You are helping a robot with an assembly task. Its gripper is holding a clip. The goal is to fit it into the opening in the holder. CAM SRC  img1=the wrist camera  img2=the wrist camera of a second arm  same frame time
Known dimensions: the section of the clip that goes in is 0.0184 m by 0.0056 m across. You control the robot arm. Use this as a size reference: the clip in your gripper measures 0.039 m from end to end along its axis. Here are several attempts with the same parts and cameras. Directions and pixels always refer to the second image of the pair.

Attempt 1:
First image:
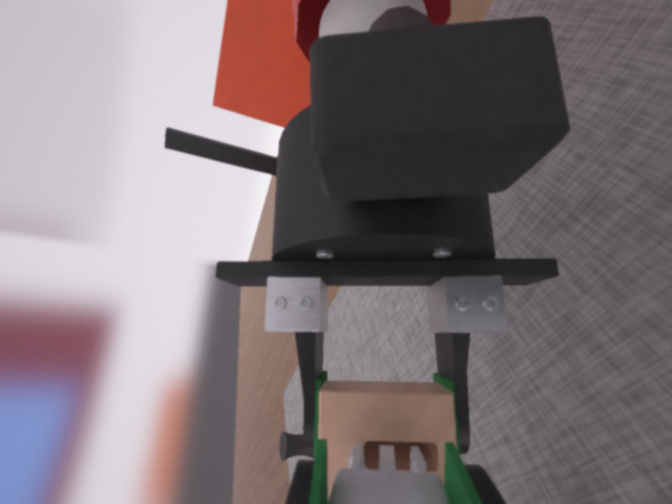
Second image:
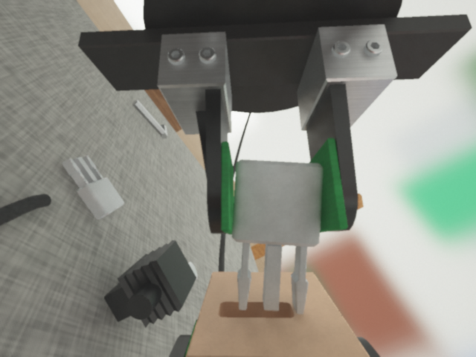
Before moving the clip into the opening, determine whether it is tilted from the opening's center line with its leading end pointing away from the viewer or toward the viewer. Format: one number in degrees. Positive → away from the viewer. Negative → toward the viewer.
-2.5

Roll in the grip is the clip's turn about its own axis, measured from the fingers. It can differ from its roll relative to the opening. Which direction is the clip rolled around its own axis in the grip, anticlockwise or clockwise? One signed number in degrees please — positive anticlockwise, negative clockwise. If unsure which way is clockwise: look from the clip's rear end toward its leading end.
0.1

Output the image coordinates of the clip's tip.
(270, 305)

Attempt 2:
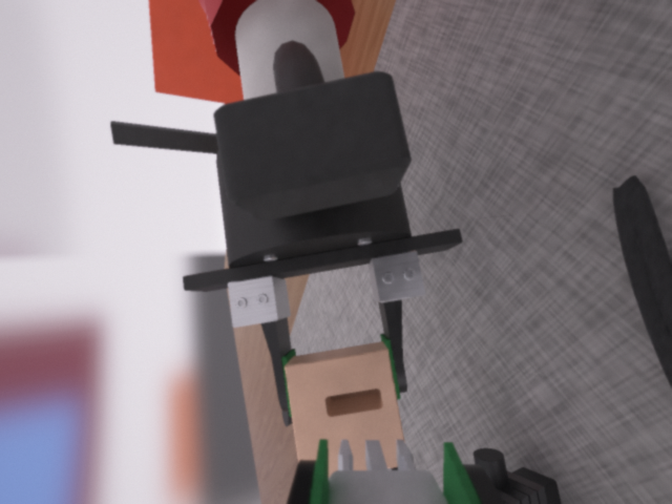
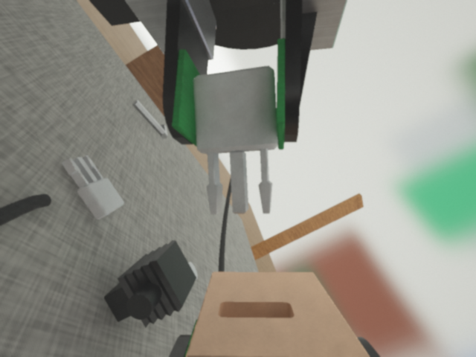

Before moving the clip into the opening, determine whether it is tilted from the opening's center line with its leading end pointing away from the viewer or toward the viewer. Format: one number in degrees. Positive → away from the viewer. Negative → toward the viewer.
0.0

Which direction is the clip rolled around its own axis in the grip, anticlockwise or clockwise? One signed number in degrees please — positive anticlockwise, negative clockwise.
0.0

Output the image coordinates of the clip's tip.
(241, 212)
